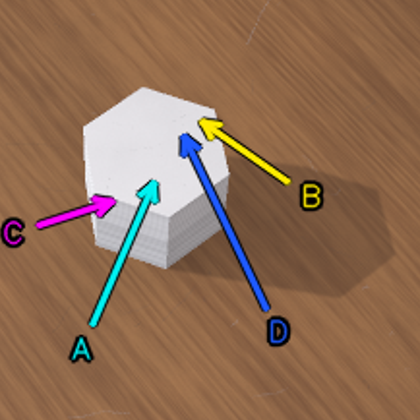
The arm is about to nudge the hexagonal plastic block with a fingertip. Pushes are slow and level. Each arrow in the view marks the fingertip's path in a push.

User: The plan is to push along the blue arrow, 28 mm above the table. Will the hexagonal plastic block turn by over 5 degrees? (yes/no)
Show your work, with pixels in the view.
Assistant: The push goes from [266, 308] to [184, 137].
In the view, it goes mostly up.
The center of mass is at [154, 178]. Projected to the push's height, it's at [155, 166].
The push's line passes right of the center of mass.
Pushing up, right of the center of mass, turns it counterclockwise.
Answer: yes
